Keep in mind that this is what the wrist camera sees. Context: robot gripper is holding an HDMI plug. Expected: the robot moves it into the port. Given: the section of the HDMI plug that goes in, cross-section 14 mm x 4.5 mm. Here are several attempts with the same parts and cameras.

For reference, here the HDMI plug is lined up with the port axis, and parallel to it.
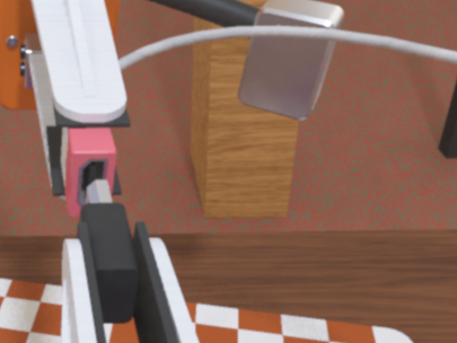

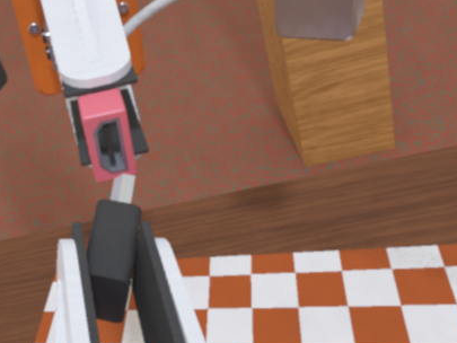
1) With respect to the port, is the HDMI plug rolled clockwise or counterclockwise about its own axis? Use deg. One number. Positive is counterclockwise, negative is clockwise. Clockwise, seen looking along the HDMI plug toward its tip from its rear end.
-13.8

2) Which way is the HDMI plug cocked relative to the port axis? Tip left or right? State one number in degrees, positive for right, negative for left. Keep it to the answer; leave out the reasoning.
18.1

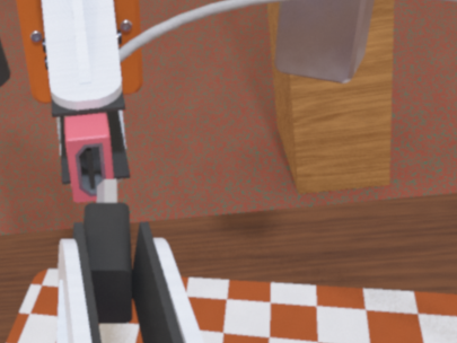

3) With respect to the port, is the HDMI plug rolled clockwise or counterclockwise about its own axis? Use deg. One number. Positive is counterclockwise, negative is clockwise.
-1.7

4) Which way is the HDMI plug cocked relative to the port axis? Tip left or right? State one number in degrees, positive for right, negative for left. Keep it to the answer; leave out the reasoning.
4.4

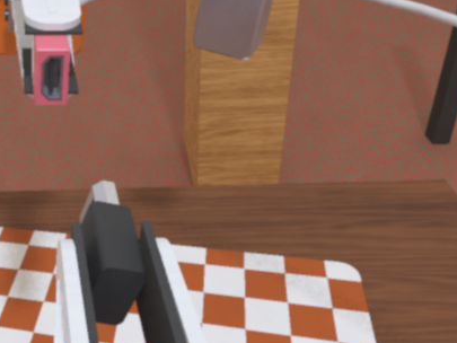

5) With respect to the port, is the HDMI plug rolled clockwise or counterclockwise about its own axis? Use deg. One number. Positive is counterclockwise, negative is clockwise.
-14.2

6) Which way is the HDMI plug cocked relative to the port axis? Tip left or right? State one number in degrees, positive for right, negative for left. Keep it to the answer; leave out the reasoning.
0.0

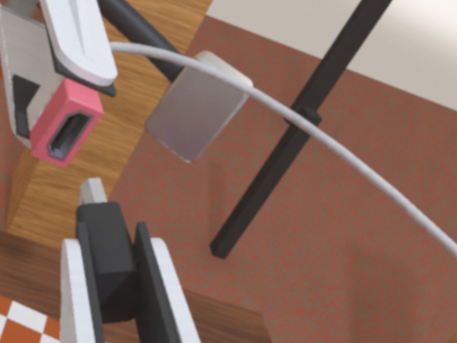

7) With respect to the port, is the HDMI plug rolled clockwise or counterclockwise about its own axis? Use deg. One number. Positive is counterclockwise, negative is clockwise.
29.1

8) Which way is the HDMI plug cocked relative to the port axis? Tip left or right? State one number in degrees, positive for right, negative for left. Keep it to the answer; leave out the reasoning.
-1.9

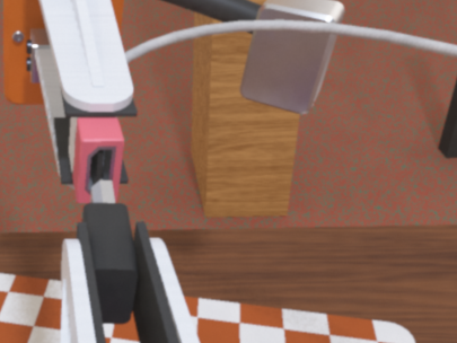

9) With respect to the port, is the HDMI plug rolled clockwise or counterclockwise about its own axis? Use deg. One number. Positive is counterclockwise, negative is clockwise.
0.0

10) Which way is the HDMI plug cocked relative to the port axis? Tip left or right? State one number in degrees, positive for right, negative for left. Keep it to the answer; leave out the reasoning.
3.0
